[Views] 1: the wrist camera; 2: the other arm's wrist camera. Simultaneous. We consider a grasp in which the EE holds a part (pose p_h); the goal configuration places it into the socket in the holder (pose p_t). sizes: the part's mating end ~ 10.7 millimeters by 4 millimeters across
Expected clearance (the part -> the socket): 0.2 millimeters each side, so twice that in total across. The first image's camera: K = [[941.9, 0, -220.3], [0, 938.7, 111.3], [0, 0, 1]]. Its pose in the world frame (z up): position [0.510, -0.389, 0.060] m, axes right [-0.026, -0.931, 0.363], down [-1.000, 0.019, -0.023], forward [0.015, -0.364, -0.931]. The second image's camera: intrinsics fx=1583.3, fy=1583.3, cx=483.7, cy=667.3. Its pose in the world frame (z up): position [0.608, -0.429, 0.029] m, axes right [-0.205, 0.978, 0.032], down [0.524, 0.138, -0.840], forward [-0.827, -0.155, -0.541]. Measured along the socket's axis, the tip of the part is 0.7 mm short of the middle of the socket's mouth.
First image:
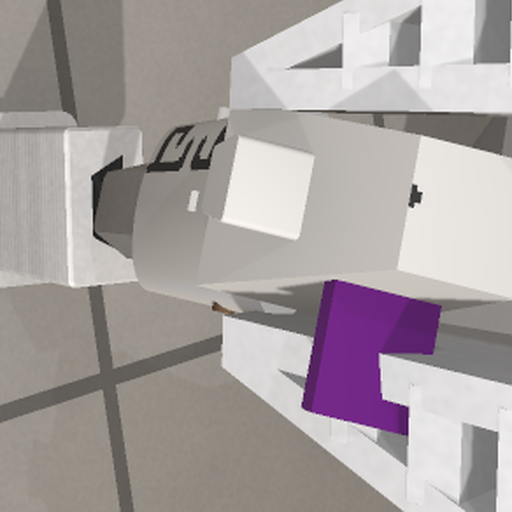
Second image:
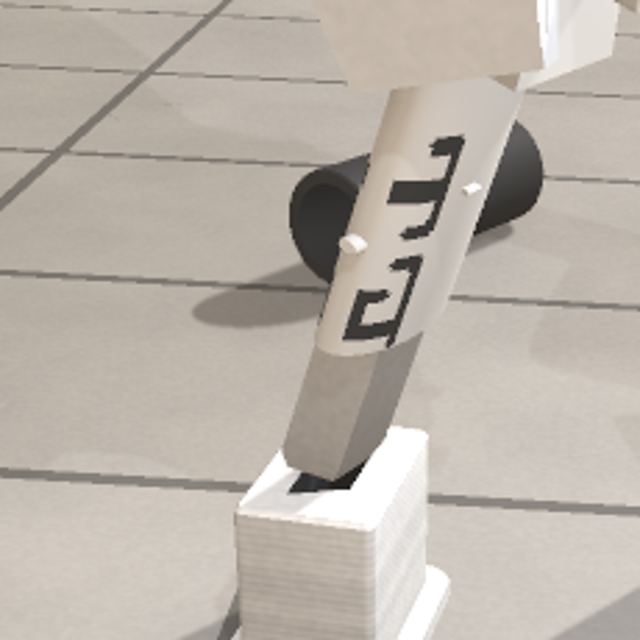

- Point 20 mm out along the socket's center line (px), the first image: (256, 220)
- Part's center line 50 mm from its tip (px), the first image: (447, 216)
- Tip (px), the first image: (112, 205)
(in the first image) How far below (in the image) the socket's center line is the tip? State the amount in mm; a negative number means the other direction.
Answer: 0
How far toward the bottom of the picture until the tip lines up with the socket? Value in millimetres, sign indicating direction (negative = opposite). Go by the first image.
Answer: 0
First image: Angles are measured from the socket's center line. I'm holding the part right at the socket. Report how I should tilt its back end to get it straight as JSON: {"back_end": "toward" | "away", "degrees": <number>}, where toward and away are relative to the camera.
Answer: {"back_end": "away", "degrees": 19}
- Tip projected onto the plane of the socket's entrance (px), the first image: (108, 205)
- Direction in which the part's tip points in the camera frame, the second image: [-0.33, 0.71, 0.62]
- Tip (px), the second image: (335, 457)
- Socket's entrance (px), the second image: (335, 466)
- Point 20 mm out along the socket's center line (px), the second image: (330, 211)
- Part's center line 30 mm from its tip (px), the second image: (458, 97)
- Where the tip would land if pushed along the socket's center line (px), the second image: (335, 466)
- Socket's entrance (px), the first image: (108, 205)
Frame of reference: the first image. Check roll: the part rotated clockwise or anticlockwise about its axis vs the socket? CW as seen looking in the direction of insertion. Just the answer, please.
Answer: Clockwise
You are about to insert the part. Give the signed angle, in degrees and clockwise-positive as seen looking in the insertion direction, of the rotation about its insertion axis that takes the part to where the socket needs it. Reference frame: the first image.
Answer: -16°
